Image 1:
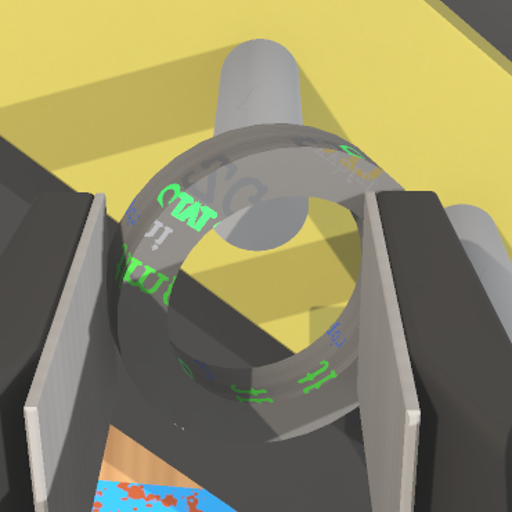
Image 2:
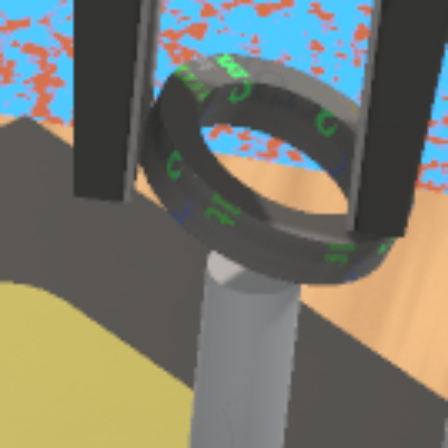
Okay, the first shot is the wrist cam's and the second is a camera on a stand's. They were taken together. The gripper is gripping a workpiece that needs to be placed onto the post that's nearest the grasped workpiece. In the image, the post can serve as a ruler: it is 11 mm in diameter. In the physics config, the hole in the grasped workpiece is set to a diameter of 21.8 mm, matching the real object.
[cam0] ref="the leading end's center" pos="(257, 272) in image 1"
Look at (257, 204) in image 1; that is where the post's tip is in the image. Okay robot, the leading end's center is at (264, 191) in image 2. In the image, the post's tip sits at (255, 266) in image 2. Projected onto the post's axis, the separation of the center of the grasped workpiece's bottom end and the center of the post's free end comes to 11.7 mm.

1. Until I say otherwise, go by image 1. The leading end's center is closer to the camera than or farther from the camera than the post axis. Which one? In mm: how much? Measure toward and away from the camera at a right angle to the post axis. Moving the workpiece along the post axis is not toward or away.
Farther, 2 mm
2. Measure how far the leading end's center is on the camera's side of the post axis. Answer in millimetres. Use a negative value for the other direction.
-2
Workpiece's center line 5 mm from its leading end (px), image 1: (274, 296)
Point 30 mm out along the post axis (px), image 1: (253, 351)
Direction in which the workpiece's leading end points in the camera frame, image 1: [-0.26, -0.43, 0.86]
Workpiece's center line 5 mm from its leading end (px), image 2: (282, 158)
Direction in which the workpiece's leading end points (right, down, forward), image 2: [-0.37, 0.65, 0.66]
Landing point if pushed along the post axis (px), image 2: (254, 277)
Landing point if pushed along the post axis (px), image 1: (258, 222)
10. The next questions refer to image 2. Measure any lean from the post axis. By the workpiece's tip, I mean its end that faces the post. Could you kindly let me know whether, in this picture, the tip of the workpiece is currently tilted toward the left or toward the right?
The tip is tilted toward the left.
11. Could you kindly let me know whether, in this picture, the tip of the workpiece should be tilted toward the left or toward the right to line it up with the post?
The tip should be tilted toward the right.
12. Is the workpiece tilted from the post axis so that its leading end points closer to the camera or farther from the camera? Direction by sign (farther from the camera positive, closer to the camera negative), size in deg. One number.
+1.1
